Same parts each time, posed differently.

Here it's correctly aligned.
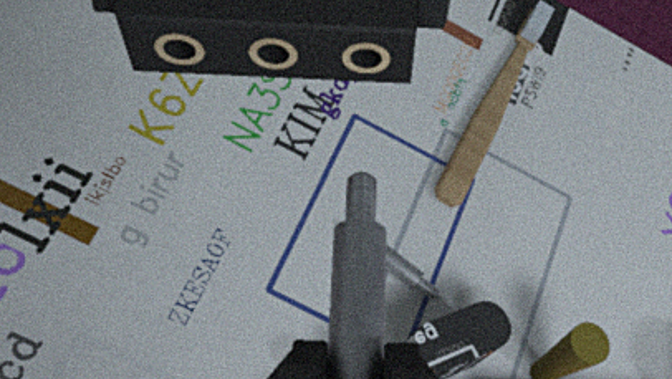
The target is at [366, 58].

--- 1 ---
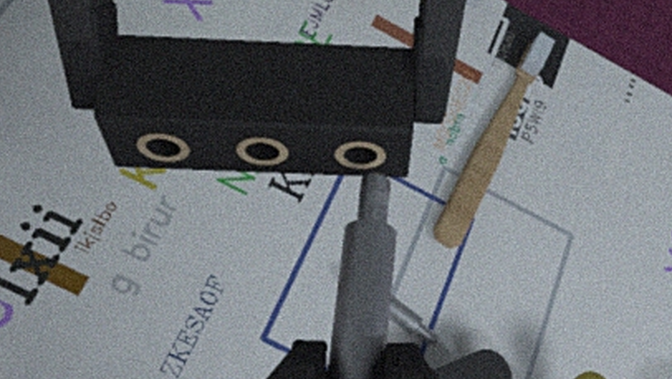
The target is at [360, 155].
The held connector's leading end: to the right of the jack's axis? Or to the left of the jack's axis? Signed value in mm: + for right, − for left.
3

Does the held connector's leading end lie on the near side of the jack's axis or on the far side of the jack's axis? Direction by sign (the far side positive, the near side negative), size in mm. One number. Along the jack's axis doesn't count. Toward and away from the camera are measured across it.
0

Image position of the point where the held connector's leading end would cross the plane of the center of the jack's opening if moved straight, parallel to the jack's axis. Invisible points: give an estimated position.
[376, 156]

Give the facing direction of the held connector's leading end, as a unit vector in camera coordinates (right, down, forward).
[0.08, -0.90, 0.43]

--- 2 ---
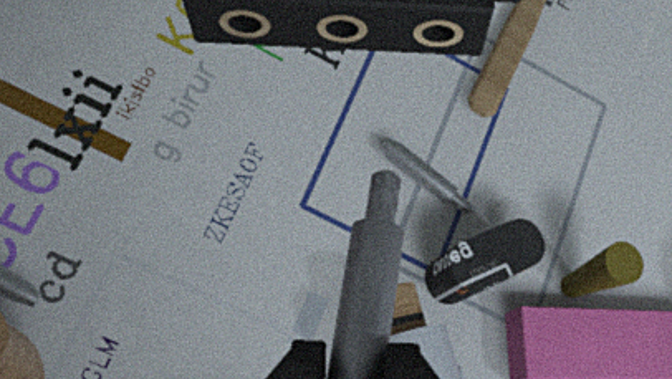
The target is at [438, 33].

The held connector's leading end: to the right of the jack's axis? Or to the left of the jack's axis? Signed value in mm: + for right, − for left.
-9

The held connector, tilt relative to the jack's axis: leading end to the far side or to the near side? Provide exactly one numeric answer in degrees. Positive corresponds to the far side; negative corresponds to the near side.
6

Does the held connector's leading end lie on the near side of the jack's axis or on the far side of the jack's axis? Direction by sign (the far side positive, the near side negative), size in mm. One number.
2

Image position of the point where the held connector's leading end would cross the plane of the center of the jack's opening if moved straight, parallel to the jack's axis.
[390, 38]

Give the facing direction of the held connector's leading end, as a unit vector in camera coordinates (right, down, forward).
[0.13, -0.91, 0.39]

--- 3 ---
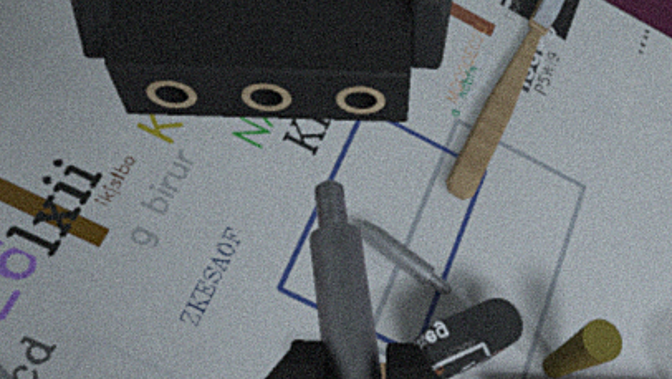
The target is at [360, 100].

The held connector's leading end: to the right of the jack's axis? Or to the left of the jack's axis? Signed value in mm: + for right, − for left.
-5

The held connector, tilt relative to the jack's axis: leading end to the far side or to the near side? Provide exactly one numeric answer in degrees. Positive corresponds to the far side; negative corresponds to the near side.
7

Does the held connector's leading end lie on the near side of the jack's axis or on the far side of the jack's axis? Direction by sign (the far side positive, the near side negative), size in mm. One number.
1

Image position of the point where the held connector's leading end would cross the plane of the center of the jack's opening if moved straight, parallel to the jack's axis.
[332, 102]

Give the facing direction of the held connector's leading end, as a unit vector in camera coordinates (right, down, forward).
[-0.15, -0.86, 0.48]

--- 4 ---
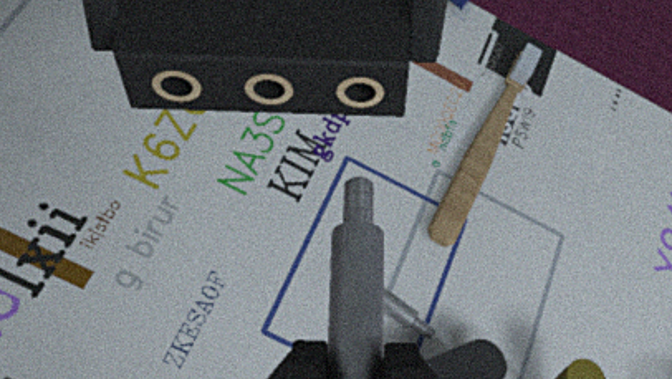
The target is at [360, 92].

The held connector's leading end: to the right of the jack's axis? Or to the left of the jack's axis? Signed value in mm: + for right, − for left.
0

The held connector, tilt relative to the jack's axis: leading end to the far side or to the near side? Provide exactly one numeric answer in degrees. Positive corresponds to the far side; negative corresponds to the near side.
0

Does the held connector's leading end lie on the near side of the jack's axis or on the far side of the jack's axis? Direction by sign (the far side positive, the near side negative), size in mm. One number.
-2

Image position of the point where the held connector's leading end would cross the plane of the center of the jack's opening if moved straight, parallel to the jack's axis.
[360, 84]

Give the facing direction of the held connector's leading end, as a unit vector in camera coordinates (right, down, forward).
[-0.01, -0.88, 0.47]
